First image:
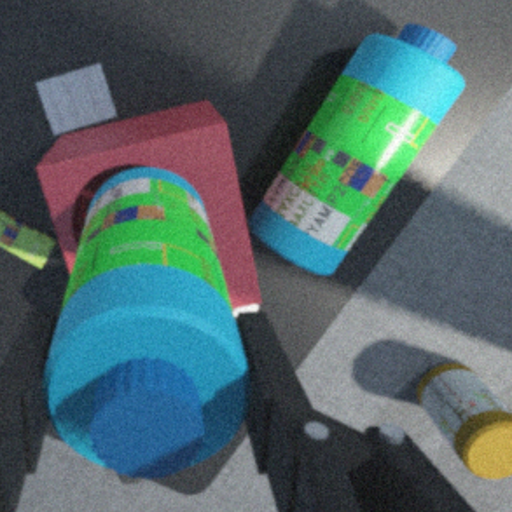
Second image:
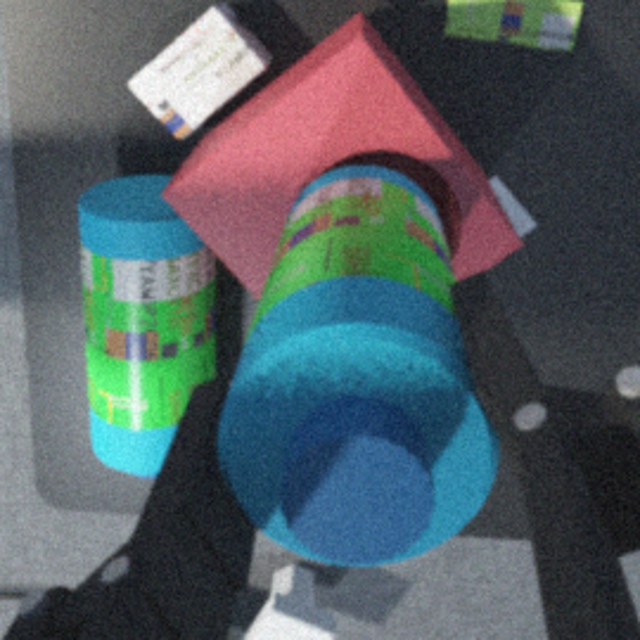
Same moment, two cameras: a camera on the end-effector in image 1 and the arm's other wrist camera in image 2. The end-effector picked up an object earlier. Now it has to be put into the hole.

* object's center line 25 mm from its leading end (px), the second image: [362, 268]
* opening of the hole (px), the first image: [132, 223]
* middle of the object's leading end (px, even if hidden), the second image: [363, 240]

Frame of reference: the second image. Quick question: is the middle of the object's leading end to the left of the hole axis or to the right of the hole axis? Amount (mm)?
6 mm left

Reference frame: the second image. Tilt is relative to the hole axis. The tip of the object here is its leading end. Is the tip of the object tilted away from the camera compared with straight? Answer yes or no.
yes
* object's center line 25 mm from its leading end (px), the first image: [147, 245]
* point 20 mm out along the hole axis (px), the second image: [382, 252]
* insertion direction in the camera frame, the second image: [0.00, -0.32, 0.95]
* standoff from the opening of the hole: 1 mm
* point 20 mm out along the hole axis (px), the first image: [131, 239]
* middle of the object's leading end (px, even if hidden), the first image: [147, 222]

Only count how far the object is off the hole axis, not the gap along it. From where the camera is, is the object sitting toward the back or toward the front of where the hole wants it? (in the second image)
back
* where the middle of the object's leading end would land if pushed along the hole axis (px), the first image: [147, 221]
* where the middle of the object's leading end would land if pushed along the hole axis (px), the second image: [363, 238]
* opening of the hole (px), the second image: [380, 228]

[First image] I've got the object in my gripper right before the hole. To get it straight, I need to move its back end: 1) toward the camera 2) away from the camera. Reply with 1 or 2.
1

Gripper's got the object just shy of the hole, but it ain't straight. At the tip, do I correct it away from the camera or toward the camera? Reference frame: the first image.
Away

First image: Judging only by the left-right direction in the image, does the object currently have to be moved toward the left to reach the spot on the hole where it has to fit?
Yes

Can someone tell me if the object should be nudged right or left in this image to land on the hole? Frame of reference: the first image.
It should be nudged left.
